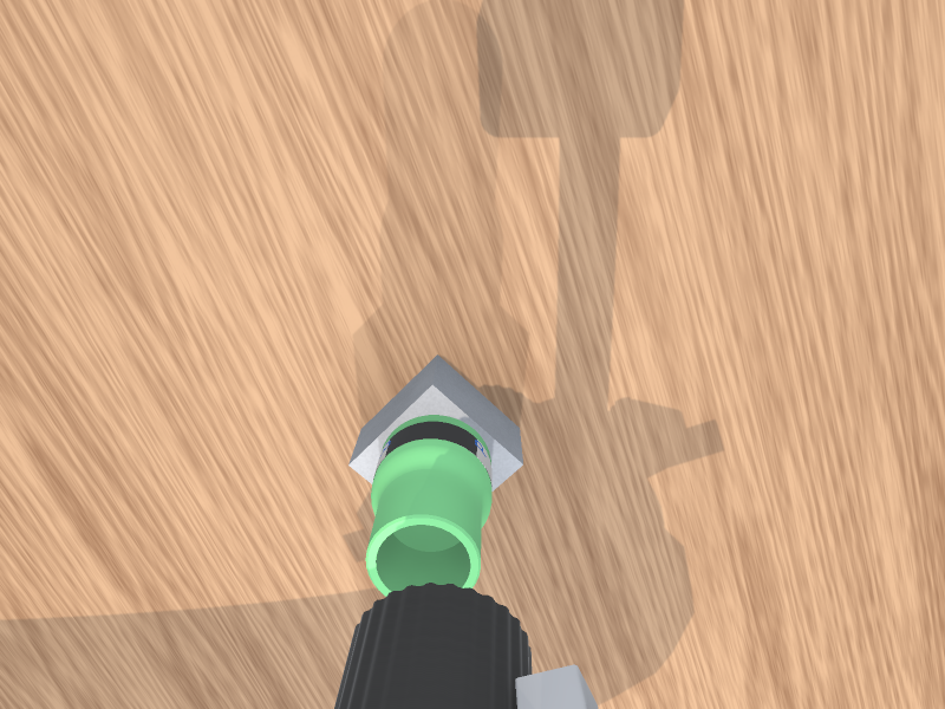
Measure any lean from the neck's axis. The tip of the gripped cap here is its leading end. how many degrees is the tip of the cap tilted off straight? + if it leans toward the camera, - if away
+2.5°

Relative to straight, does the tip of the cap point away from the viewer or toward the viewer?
toward

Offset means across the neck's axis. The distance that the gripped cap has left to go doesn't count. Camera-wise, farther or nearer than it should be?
Nearer

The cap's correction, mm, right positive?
-5.3 mm

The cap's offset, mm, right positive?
5.3 mm

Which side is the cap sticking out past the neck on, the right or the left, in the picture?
right
